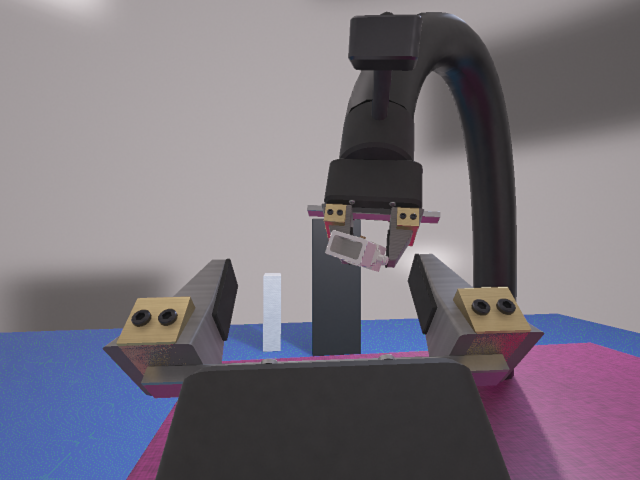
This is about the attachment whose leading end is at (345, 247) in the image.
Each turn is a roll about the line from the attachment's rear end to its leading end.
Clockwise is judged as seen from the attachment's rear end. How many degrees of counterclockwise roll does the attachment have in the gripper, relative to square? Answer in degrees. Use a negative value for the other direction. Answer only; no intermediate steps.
+15
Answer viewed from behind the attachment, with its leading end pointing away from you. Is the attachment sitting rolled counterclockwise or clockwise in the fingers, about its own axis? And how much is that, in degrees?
counterclockwise, 15°
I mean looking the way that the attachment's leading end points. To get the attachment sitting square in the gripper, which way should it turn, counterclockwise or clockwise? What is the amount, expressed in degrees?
clockwise, 15°
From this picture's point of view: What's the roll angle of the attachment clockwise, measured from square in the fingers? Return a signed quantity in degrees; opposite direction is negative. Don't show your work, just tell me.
+15
